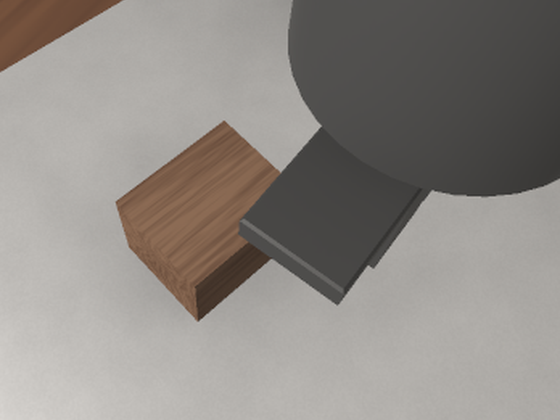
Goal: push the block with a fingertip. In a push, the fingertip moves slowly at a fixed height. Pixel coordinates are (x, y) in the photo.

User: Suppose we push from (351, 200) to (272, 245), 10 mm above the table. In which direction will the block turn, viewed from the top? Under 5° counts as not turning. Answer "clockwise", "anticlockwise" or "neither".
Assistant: clockwise
